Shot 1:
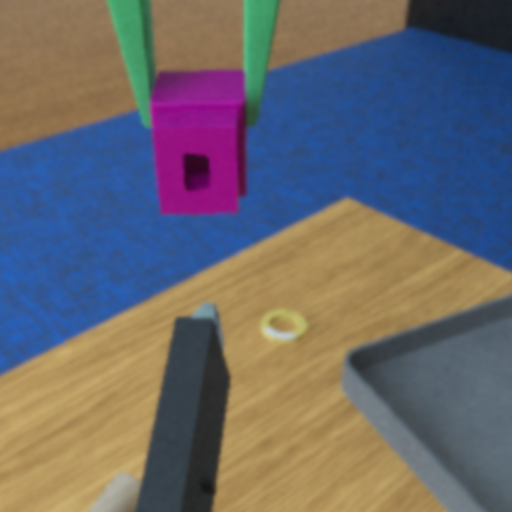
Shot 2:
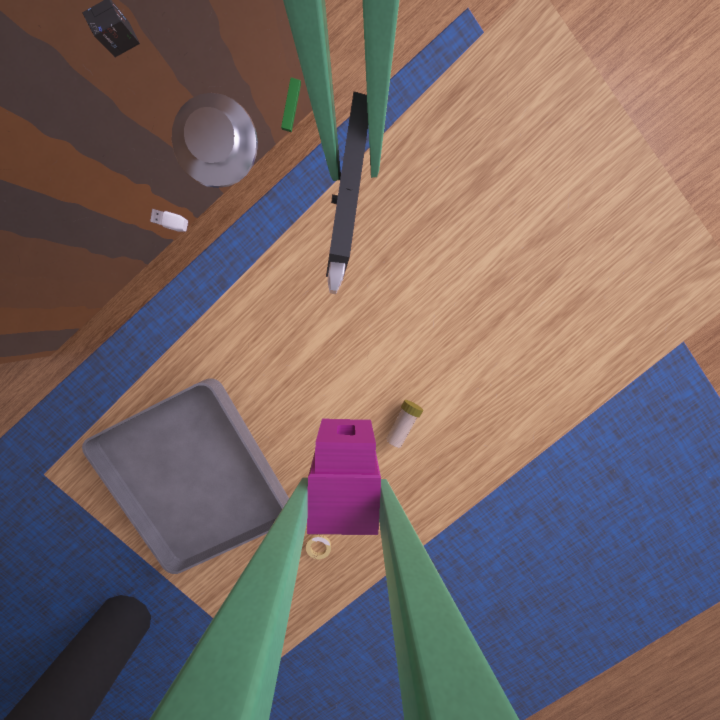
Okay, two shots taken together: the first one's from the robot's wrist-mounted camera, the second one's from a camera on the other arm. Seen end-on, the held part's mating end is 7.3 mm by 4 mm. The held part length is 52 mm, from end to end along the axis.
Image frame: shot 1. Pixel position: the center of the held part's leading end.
x=211, y=309
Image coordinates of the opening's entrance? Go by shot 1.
x=196, y=172
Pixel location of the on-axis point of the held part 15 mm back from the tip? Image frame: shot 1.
x=195, y=402
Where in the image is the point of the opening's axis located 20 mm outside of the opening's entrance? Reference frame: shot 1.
x=188, y=233
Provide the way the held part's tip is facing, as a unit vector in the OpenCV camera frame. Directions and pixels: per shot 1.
[0.16, -0.75, 0.64]
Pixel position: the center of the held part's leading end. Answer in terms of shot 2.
x=333, y=292
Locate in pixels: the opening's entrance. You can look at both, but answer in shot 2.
x=346, y=429
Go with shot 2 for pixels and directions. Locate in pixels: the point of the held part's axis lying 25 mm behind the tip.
x=345, y=205
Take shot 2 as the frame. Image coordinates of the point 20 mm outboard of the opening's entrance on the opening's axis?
x=348, y=357
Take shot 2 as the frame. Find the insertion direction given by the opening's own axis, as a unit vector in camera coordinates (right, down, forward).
[-0.04, 0.99, 0.13]
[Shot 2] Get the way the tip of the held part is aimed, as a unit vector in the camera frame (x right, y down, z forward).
[-0.13, 0.98, -0.13]
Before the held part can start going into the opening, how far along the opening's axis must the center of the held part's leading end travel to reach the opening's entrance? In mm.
37 mm
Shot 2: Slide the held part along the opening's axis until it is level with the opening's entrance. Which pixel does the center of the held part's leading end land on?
x=329, y=427
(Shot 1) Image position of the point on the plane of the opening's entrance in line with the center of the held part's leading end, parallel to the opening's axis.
x=221, y=178
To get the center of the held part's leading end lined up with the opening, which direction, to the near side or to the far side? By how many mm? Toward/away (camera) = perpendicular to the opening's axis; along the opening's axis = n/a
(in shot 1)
near side, 1 mm
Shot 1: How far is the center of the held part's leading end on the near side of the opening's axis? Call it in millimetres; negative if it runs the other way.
-1
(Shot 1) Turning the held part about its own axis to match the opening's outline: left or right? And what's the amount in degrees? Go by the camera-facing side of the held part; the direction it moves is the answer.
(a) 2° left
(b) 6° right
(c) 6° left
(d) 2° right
b
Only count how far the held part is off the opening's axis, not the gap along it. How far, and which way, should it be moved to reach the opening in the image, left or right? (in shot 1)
5 mm left
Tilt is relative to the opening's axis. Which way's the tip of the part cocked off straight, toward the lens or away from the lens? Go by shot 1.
Toward
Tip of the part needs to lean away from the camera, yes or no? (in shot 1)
Yes
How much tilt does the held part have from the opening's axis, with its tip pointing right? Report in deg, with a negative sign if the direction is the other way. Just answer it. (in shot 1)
4
